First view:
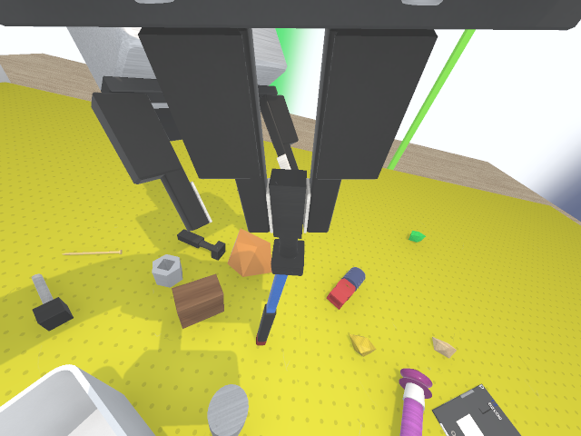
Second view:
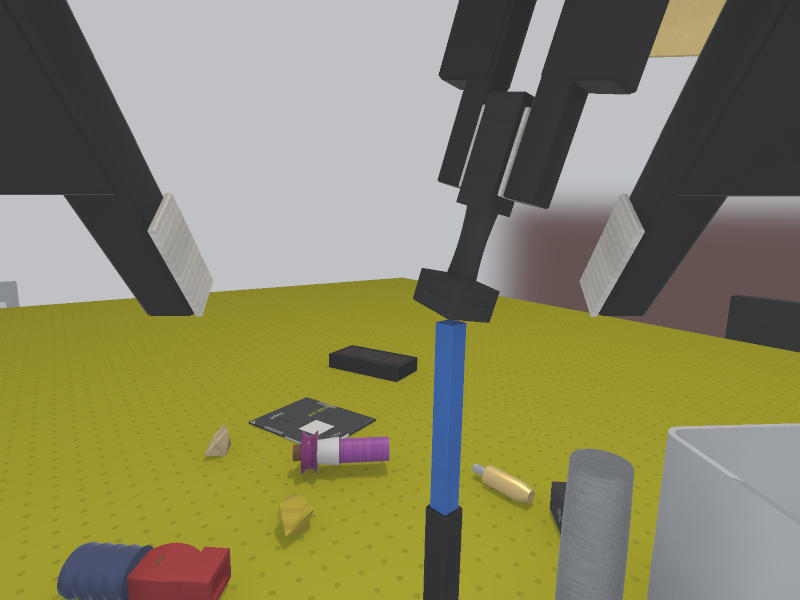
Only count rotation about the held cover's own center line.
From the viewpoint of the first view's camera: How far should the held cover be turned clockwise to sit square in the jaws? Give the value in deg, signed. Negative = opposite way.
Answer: -4
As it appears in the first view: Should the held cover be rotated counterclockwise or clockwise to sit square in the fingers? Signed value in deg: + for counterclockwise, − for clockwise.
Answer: +4
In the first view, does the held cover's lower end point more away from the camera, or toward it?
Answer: away
